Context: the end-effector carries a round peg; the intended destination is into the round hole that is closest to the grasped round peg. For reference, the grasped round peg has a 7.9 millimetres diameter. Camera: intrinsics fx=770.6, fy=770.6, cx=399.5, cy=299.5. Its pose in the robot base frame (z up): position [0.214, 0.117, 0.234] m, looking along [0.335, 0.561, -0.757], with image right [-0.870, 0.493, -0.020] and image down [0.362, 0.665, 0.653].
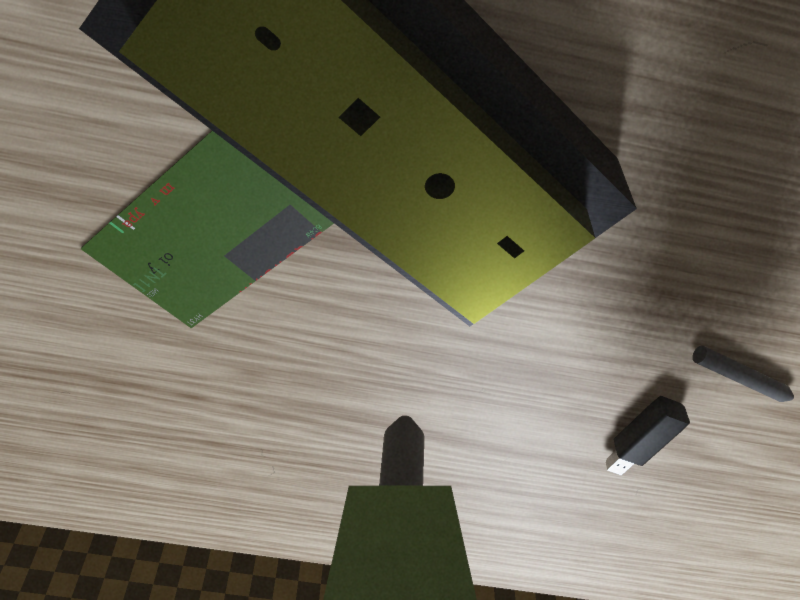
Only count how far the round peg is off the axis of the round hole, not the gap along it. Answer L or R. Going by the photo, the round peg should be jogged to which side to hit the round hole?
R

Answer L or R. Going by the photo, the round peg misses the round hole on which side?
L

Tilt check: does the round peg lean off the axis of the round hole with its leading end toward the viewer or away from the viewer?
Away

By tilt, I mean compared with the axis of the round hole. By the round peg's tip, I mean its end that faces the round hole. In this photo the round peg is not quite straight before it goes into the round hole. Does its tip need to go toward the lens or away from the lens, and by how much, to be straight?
Toward the lens, 10°

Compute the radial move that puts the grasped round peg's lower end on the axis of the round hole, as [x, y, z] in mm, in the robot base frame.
[-7.3, 4.6, 0.0]

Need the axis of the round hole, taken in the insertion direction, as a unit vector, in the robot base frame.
[0.00, 0.00, -1.00]

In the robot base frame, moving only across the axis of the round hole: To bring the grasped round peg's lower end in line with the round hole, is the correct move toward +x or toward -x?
-x
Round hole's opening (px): (439,186)
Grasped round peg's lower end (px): (405,421)
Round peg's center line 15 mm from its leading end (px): (401,474)
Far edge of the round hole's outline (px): (439,199)
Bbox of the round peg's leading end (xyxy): [397, 415, 413, 427]
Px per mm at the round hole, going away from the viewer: 3.0
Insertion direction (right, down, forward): [0.02, -0.65, 0.76]
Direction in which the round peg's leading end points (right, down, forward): [0.05, -0.51, 0.86]
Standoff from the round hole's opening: 87.4 mm
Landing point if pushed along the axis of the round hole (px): (409,184)
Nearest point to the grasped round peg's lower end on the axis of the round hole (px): (448,423)
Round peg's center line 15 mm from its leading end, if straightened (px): (403,484)
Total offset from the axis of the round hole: 8.6 mm
